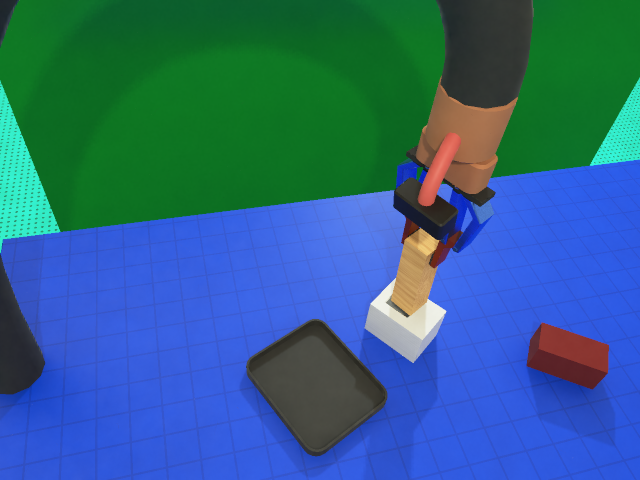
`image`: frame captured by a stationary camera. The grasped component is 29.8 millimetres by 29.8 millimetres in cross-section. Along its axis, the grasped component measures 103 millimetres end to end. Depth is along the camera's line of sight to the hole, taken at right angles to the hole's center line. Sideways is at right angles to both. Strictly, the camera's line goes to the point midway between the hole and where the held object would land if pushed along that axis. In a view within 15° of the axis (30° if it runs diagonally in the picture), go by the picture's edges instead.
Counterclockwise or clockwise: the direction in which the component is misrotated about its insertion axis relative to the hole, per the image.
clockwise

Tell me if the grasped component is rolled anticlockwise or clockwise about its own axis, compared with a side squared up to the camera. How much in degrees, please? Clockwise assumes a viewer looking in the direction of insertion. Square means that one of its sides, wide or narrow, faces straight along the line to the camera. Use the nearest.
Clockwise, 29°

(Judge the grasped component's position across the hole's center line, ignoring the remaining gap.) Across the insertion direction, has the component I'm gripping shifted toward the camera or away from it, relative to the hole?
It has shifted away from the camera.

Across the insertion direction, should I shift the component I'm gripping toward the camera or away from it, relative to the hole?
I should shift it toward the camera.

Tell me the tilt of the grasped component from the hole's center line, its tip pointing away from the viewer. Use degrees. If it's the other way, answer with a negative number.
-1

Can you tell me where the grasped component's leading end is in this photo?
(408, 301)

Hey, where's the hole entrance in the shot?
(403, 301)

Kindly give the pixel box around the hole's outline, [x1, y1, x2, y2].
[385, 286, 421, 317]

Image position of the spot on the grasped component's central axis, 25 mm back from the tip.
(412, 287)

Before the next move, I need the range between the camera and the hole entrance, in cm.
66.2 cm

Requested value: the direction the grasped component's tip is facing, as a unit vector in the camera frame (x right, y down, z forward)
[-0.05, 0.69, 0.72]

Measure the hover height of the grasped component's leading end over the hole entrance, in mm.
1 mm

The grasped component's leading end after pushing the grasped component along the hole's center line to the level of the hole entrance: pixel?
(408, 301)

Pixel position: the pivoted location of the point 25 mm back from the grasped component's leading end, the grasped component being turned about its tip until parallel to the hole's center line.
(413, 288)
